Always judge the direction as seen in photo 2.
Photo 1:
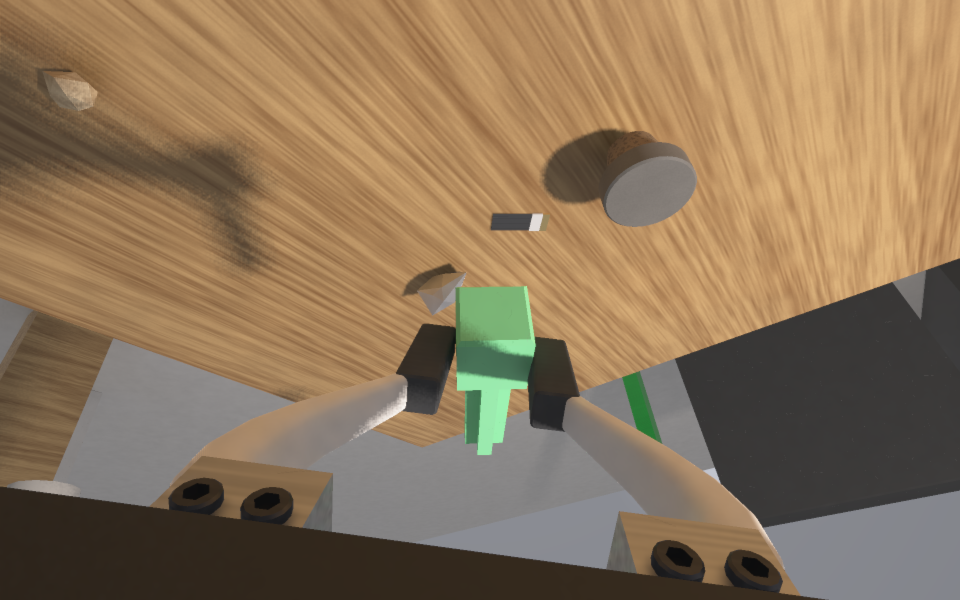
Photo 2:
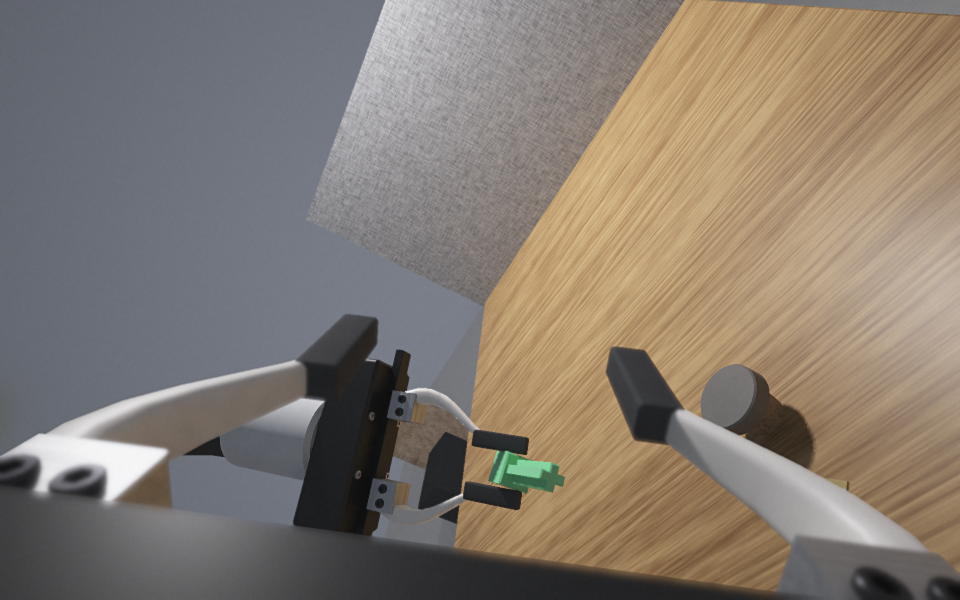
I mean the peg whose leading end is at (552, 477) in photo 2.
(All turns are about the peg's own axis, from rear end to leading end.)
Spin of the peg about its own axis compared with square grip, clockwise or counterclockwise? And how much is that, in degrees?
clockwise, 9°
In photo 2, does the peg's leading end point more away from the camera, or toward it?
toward
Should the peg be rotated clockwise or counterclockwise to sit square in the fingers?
counterclockwise
